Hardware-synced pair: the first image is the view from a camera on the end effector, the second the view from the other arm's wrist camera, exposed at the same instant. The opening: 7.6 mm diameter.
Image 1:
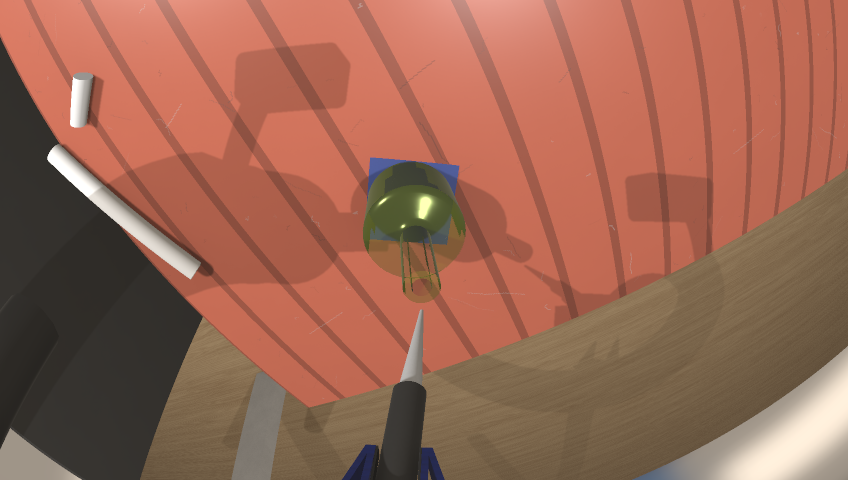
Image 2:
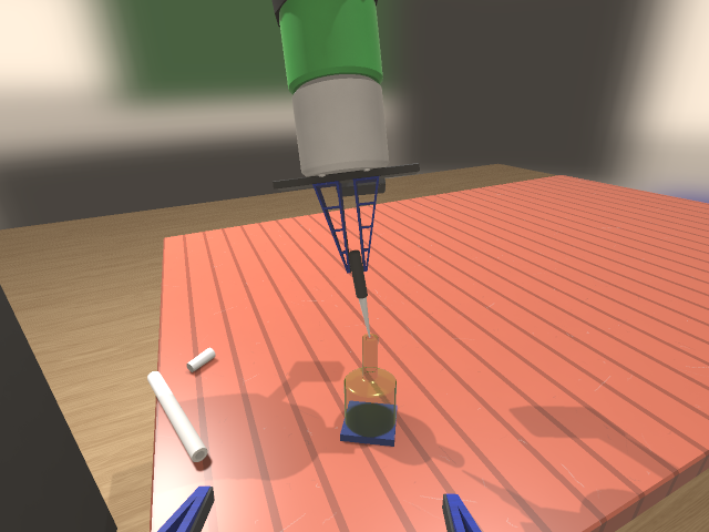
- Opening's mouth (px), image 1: (421, 287)
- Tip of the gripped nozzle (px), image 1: (421, 310)
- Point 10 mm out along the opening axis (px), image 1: (424, 303)
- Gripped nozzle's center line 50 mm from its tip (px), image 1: (404, 423)
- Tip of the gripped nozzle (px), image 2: (369, 337)
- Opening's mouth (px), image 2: (370, 337)
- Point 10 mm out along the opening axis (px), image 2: (370, 326)
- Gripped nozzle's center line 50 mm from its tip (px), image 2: (359, 283)
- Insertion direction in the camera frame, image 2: [0.01, 0.96, 0.29]
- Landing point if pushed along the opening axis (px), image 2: (369, 341)
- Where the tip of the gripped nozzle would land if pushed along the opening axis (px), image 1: (421, 304)
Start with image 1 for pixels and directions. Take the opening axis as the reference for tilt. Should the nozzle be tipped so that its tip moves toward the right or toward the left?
Its tip should move toward the left.
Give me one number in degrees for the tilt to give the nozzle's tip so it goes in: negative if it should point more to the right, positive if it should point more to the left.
+9°
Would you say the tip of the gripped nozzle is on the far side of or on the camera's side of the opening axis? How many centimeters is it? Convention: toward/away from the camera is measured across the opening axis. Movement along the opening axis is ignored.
Far side, 0.76 cm
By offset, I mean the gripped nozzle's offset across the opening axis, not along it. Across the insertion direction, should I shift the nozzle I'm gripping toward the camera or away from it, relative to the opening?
I should shift it toward the camera.
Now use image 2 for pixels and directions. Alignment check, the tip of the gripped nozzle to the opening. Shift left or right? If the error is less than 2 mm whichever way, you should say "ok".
ok
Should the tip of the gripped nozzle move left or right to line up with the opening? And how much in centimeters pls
Right, 0.03 cm
